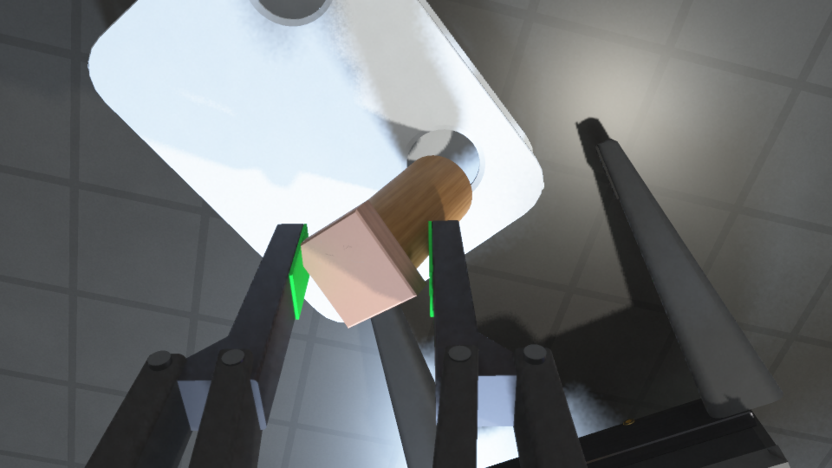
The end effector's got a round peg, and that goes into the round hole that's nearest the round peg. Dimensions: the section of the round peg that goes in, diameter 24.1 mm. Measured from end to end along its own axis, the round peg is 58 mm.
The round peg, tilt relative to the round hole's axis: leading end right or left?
Right
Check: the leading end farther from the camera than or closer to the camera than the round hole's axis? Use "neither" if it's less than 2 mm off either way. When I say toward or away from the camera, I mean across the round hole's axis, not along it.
Farther
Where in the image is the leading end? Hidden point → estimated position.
(440, 187)
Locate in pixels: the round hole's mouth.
(443, 165)
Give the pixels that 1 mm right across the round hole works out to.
3.0
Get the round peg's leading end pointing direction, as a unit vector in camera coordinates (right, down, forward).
[0.42, -0.43, 0.80]
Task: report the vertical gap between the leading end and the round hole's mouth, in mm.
10.0
